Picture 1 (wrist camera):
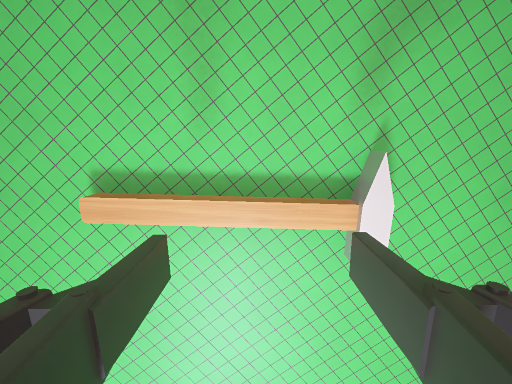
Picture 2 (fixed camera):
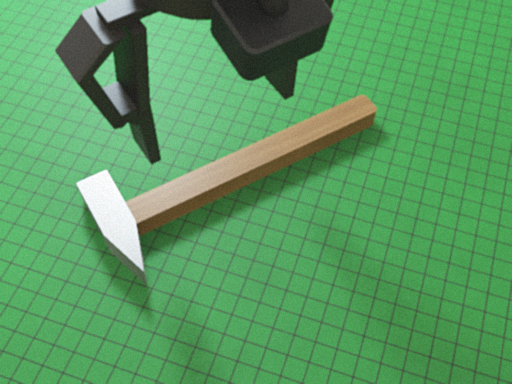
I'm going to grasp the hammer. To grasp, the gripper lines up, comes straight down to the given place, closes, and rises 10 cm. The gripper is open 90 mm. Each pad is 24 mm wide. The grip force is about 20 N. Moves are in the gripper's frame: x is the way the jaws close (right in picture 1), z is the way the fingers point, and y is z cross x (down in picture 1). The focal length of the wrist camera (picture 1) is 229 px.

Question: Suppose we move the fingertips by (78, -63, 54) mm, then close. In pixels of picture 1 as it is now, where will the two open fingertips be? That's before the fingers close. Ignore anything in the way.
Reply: (306, 129) and (443, 126)

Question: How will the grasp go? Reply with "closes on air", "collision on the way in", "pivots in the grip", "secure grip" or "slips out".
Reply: closes on air
